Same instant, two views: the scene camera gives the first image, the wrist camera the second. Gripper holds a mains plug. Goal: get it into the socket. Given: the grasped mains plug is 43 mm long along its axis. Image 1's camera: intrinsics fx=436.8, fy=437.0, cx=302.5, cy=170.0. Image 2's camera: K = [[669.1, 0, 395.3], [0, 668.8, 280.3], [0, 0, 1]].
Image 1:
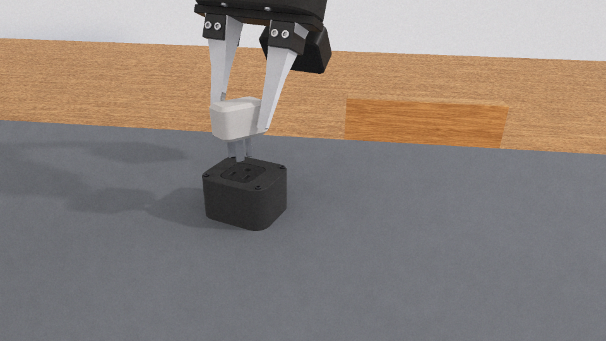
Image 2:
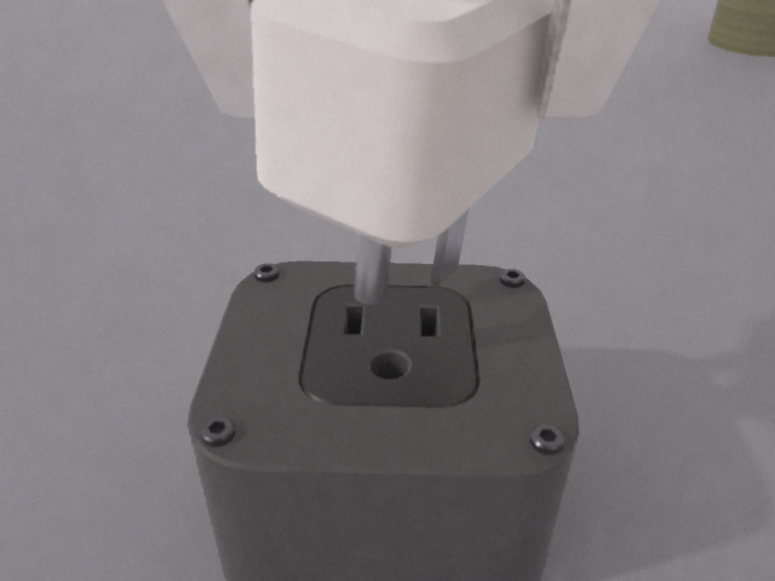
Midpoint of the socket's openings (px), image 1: [243, 172]
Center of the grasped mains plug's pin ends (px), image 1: [242, 157]
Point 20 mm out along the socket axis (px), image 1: [242, 148]
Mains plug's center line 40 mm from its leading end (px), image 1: [237, 105]
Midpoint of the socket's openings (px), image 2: [390, 339]
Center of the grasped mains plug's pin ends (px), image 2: [391, 277]
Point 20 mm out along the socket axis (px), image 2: [392, 233]
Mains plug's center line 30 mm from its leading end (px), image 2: [413, 85]
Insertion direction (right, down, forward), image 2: [-0.01, 0.81, 0.58]
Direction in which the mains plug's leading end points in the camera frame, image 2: [-0.09, 0.79, 0.61]
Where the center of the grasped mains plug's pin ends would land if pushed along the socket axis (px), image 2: [390, 339]
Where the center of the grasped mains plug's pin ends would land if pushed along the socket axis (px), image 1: [243, 172]

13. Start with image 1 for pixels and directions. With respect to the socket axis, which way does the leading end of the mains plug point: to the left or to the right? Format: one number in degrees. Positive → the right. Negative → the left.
3

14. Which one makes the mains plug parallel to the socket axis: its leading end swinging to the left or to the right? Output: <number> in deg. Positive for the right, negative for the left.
-3

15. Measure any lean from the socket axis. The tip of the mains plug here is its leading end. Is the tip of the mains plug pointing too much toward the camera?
Yes

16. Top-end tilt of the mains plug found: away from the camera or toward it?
The top end is tilted 4° away from the camera.

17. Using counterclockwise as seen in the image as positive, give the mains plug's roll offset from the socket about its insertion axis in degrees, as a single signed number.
-30

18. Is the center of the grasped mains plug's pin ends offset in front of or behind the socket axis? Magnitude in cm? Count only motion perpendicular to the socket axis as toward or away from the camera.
Behind, 0.01 cm

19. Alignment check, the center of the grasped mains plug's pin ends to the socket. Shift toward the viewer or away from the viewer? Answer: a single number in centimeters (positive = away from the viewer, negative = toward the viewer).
-0.01
